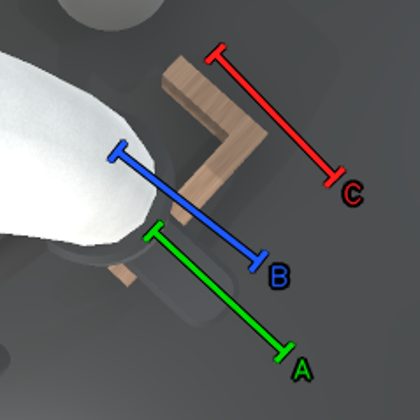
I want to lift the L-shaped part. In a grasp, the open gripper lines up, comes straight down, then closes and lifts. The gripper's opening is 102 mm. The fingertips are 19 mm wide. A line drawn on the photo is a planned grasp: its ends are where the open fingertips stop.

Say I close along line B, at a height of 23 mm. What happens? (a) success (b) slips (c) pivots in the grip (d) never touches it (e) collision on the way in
a
